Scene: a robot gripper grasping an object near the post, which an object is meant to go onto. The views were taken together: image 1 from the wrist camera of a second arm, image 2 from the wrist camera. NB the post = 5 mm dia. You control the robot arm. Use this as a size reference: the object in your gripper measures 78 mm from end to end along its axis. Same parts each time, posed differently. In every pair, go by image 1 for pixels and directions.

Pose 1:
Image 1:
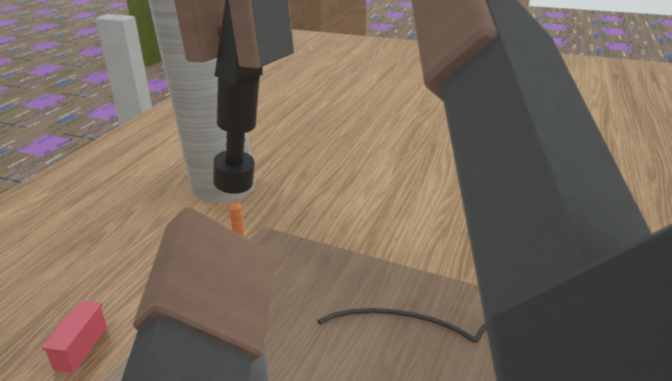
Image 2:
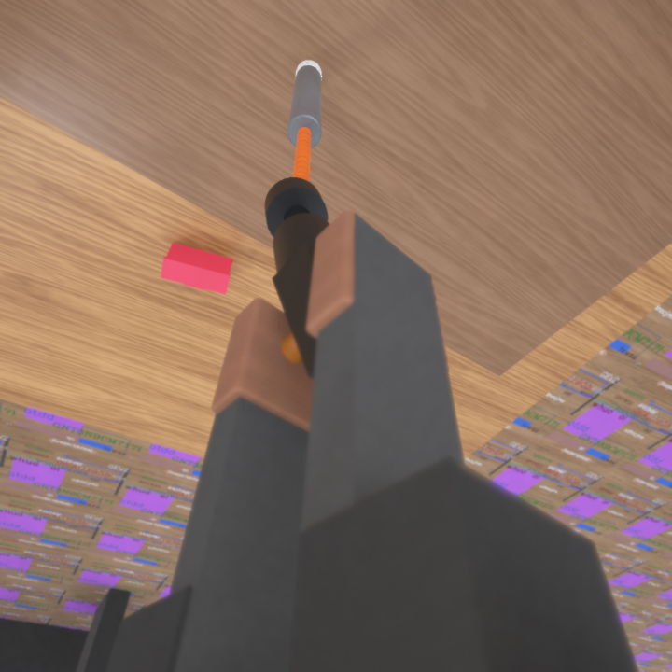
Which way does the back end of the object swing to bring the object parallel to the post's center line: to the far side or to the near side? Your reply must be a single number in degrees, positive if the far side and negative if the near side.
8.6
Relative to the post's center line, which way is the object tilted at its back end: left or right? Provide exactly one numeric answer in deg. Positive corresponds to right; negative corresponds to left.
7.8
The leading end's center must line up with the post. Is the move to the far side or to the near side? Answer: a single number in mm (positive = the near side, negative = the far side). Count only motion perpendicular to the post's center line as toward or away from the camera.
1.4
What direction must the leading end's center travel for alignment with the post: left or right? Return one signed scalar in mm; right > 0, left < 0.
-0.4
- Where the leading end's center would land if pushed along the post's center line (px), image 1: (235, 202)

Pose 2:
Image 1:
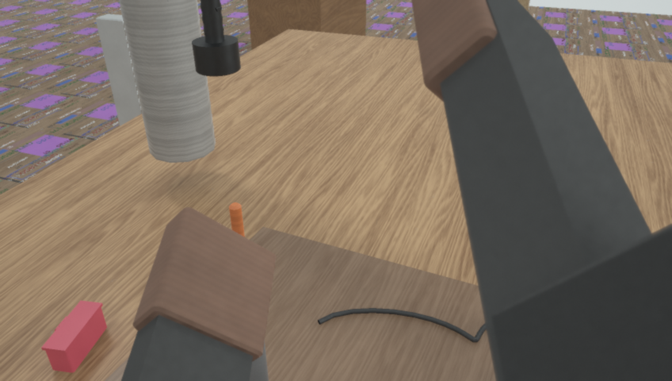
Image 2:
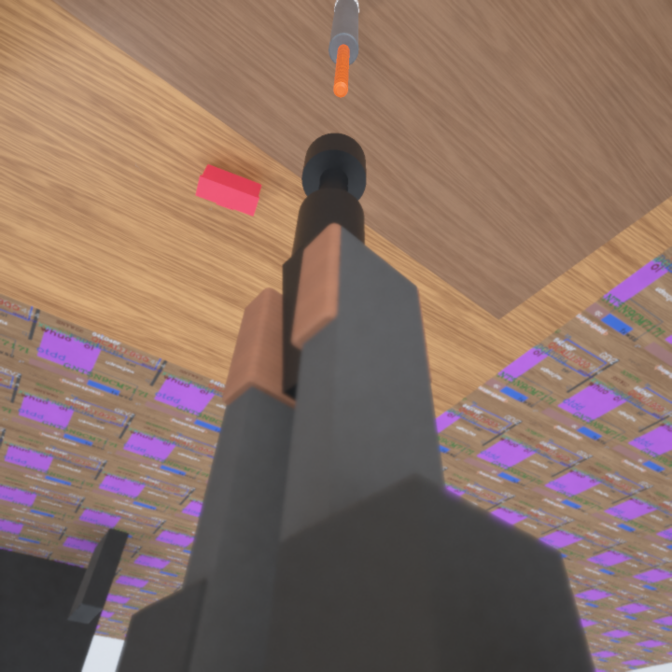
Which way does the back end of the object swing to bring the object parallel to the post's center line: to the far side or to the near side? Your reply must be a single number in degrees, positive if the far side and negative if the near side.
0.0
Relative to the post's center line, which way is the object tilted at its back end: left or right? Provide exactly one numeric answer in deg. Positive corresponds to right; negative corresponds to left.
0.0
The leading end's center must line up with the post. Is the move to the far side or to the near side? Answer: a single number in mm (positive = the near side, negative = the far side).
0.0
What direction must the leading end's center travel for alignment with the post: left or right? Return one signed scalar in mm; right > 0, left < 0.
0.0
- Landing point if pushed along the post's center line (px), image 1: (234, 204)

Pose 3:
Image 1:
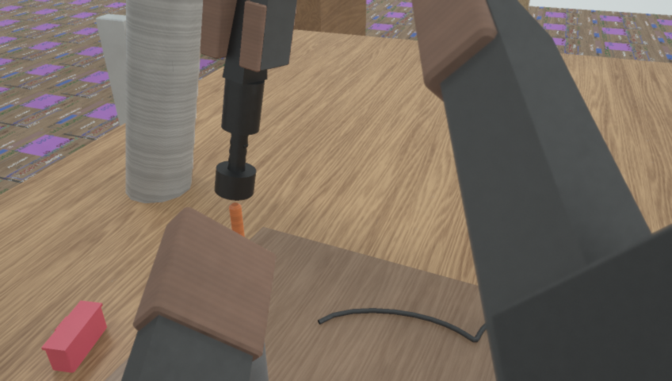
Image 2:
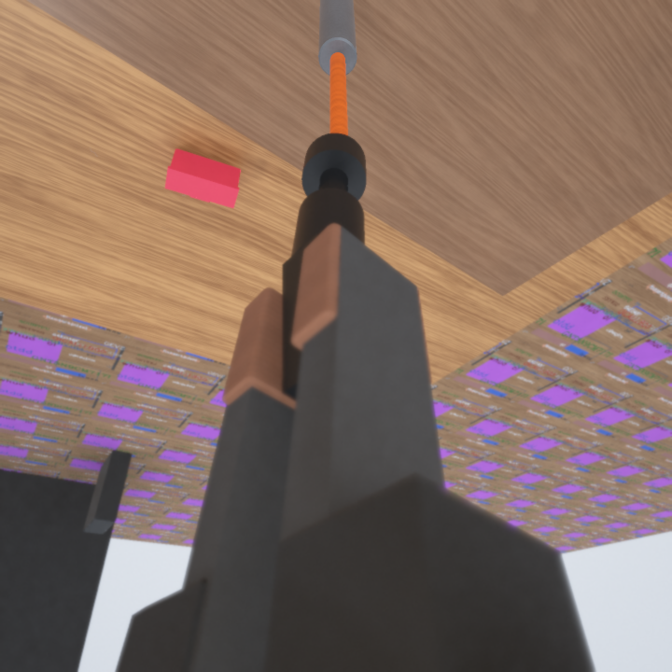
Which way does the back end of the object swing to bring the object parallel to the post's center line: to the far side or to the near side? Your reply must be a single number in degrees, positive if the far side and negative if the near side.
-2.2
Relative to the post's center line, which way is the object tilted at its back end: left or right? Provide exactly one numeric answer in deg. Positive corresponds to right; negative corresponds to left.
10.9
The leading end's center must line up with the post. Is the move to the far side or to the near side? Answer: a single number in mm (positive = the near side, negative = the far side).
1.1
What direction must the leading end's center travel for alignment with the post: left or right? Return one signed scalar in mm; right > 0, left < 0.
-0.3
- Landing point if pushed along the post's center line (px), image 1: (235, 202)

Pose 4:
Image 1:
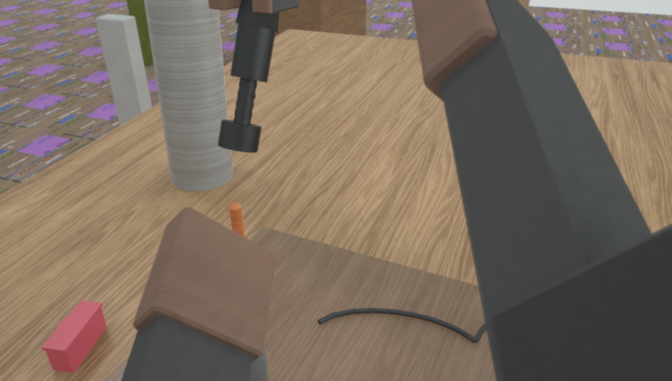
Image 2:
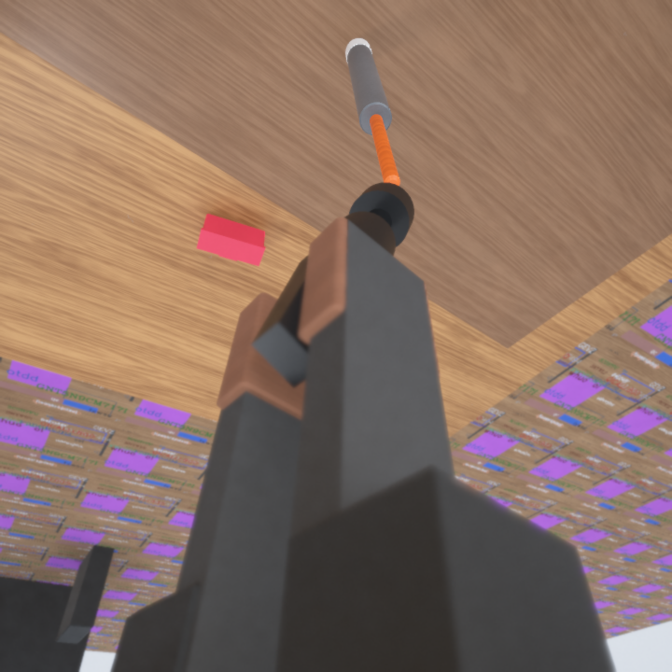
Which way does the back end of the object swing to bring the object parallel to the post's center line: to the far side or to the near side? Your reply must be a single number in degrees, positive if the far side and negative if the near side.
-18.5
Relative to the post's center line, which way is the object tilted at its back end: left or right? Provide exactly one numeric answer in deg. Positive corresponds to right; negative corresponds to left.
15.2
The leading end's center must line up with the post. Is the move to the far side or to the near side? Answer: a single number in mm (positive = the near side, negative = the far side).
5.2
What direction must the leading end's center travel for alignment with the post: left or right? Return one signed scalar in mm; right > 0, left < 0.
-3.7
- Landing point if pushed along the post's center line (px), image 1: (243, 196)

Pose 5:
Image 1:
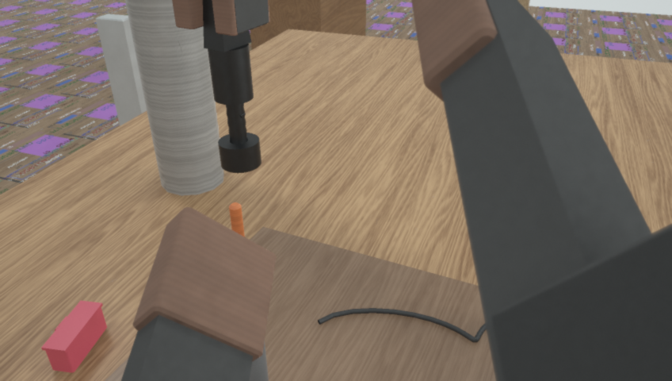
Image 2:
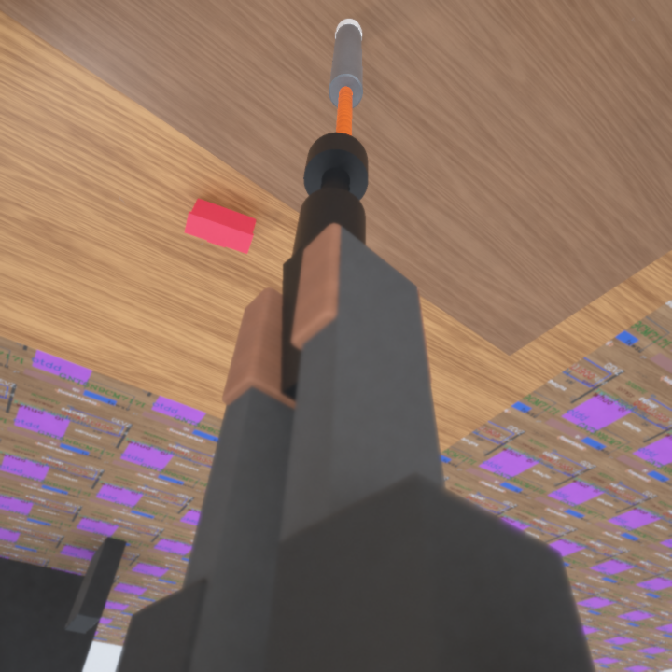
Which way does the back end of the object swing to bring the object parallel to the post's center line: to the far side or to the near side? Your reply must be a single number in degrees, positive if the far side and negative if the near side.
-0.6
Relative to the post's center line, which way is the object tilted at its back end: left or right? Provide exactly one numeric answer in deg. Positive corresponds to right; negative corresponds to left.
-0.2
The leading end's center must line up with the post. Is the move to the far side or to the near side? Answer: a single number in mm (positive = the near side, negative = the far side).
1.1
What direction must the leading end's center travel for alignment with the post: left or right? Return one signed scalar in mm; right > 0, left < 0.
-4.5
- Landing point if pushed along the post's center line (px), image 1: (245, 201)

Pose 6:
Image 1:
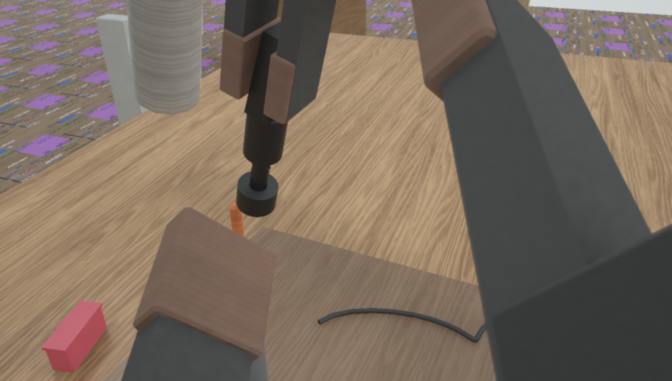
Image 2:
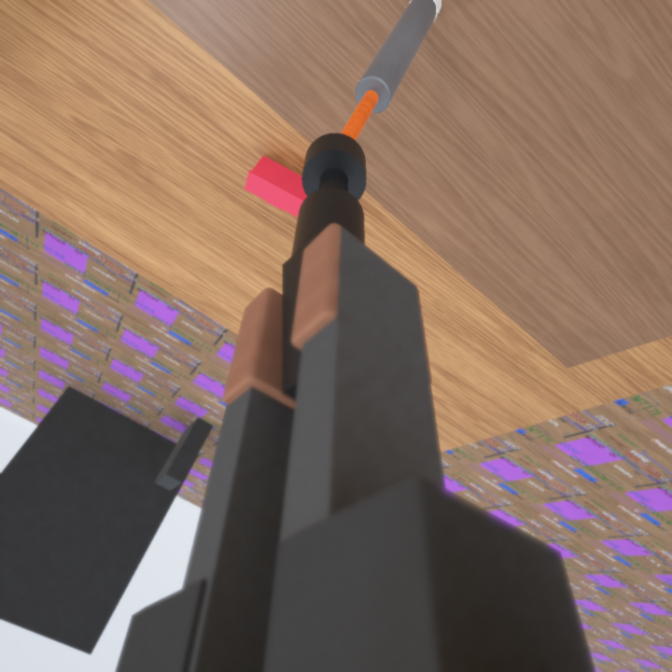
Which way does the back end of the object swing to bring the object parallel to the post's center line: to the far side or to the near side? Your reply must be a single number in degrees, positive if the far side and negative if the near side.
16.9
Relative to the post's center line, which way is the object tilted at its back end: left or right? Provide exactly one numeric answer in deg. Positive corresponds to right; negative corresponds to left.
8.5
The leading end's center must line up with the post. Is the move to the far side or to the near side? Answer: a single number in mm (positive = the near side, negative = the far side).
-5.0
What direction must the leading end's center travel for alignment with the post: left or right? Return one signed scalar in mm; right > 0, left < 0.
-8.5
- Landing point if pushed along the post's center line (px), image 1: (256, 208)
